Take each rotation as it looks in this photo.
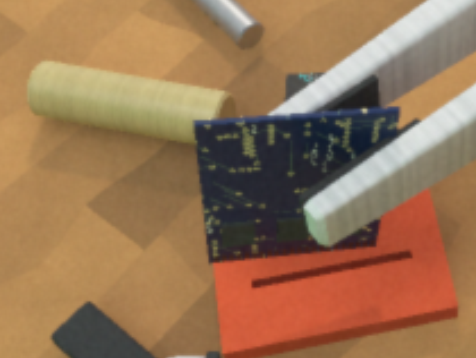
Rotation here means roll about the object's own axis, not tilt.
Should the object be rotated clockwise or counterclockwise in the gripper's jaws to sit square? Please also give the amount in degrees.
counterclockwise, 27.9 degrees
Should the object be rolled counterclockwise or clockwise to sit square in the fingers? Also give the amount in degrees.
counterclockwise, 27.9 degrees
